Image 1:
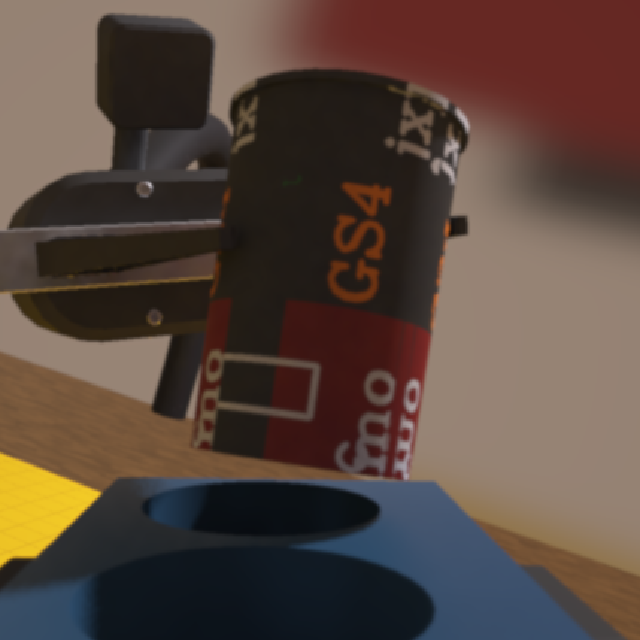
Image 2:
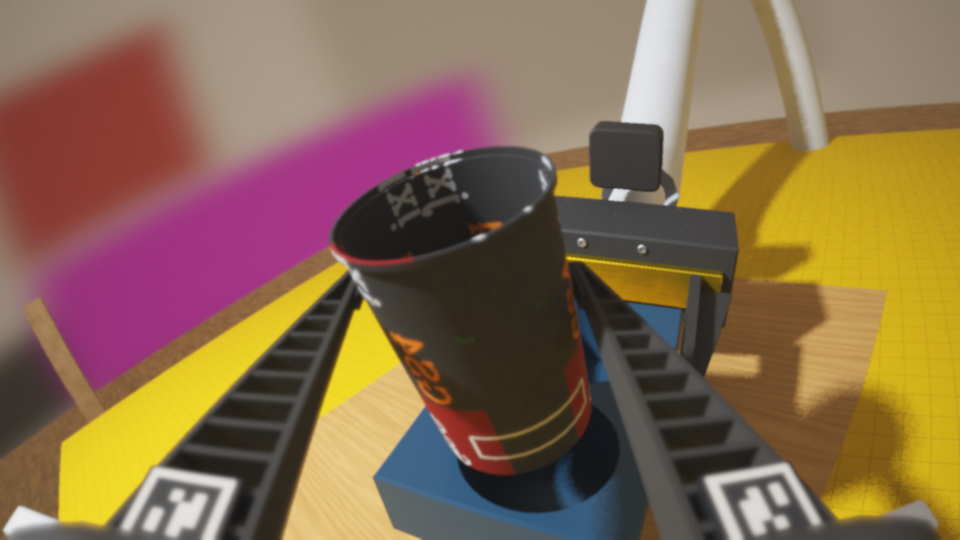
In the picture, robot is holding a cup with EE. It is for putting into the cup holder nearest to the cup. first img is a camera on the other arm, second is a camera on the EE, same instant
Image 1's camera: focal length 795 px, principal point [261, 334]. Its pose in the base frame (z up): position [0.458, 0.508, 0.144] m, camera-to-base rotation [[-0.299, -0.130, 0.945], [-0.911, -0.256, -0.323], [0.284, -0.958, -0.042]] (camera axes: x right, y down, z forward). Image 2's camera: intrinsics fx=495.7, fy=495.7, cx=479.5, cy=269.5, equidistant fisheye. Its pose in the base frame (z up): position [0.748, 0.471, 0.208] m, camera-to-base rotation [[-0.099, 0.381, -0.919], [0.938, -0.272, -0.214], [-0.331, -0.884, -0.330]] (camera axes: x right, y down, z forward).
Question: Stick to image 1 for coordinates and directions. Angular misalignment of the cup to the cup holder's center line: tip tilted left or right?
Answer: Left

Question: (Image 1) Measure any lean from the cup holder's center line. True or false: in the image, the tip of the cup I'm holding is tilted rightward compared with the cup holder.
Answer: False

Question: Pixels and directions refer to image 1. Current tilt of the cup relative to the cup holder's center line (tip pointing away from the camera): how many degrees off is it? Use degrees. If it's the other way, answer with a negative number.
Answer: -8

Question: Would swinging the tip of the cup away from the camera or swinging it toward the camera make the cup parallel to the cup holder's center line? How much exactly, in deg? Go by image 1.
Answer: 8 degrees away

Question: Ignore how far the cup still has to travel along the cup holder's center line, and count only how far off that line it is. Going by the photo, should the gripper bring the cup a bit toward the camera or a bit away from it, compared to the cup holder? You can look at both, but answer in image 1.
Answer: A bit away from the camera, 3.6 mm.

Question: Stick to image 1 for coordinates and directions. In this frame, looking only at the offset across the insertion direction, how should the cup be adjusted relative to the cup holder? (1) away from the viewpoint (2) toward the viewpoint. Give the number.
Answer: 1

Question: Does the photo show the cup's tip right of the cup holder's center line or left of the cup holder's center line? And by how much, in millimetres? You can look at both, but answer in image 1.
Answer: 8.4 mm right

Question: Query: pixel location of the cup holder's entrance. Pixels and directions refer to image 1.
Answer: [261, 504]

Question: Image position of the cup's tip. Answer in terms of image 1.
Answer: [298, 463]

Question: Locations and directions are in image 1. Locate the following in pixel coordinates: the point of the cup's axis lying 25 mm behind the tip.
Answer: [314, 352]

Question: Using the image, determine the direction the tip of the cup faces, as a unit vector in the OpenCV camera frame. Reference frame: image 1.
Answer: [-0.15, 0.98, -0.13]

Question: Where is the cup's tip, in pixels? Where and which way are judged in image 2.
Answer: [517, 412]

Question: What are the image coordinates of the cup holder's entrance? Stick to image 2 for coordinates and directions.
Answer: [538, 445]

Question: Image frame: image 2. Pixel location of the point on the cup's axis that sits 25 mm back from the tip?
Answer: [497, 359]

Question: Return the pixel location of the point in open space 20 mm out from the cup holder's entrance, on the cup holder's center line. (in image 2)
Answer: [537, 403]

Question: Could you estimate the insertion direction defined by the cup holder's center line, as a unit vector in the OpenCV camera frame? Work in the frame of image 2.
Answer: [0.09, 0.87, 0.48]

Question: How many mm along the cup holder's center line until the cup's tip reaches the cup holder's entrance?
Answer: 10.2 mm

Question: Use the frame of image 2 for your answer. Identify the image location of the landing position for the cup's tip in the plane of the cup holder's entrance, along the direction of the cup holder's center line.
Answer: [518, 432]

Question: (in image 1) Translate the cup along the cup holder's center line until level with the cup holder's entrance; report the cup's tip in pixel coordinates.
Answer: [298, 508]
